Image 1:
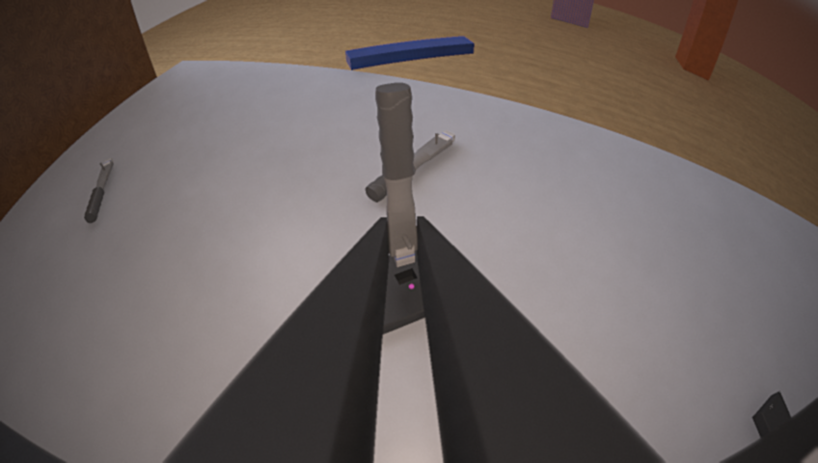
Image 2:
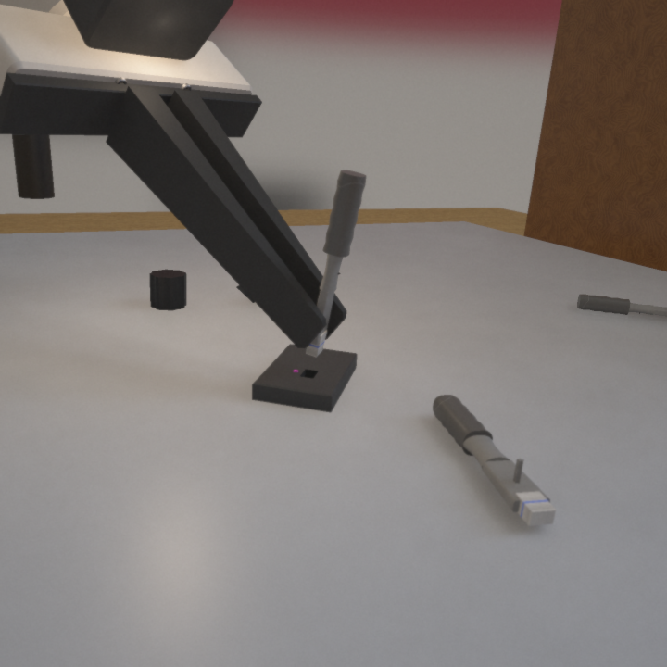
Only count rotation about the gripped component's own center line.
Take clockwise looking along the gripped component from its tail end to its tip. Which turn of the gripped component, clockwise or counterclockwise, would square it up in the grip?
clockwise
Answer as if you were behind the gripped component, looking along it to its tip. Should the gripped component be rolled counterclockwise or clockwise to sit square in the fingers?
clockwise
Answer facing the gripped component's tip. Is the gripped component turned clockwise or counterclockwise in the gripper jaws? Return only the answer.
clockwise
